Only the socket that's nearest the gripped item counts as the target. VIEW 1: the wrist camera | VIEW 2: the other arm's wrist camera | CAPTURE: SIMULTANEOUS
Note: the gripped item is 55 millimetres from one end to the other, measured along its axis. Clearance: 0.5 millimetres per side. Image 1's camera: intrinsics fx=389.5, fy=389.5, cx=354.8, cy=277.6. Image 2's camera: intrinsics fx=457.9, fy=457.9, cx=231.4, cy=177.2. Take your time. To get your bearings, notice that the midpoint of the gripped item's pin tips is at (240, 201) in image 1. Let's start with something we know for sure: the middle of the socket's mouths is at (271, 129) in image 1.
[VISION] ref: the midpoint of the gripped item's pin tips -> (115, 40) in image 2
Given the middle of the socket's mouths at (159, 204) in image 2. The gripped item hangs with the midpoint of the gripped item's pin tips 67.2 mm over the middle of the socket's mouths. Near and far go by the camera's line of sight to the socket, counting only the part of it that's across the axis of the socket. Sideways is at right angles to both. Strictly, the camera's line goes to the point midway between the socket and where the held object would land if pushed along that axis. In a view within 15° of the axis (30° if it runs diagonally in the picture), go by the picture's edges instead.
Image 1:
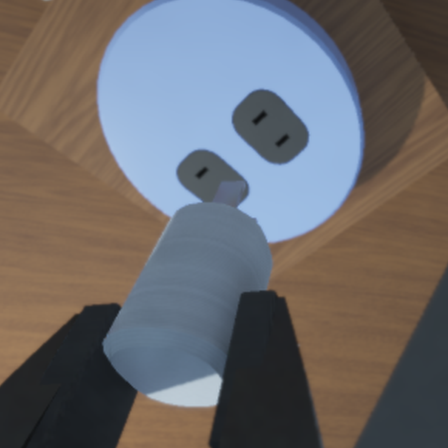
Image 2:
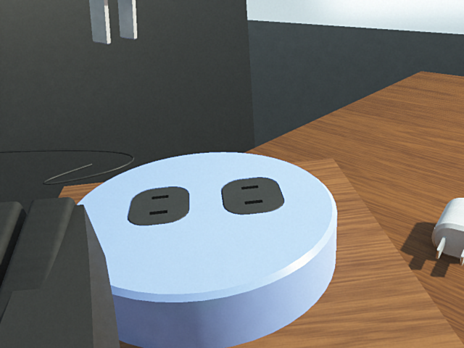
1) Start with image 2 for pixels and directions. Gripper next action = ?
Swing the gripped item's tail end 7° left, pivoting on its tip. Roll it 35° counterclockwise, as seen from its tail end. Move the gripped item 5.1 mm right and 5.7 mm farther from the camera. Then push it straight in.
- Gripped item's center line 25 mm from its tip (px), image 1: (216, 265)
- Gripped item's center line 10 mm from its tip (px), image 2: (113, 8)
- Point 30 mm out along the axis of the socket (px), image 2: (147, 136)
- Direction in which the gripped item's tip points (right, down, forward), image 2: [-0.04, 0.90, 0.44]
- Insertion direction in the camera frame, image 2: [0.08, 0.89, 0.45]
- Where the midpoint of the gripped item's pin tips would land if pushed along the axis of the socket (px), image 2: (147, 213)
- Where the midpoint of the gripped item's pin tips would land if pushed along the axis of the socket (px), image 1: (266, 111)
